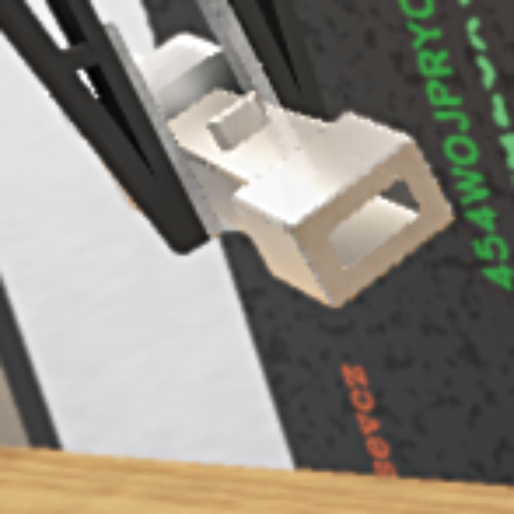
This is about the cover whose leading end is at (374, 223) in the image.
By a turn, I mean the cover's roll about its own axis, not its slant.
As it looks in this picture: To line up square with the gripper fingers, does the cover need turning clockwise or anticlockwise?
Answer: clockwise
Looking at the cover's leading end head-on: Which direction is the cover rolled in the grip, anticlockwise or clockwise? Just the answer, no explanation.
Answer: anticlockwise
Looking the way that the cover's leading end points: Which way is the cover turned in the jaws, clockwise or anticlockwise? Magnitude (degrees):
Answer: 6° clockwise
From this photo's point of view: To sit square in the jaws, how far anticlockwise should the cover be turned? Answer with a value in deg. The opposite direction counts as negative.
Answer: -6
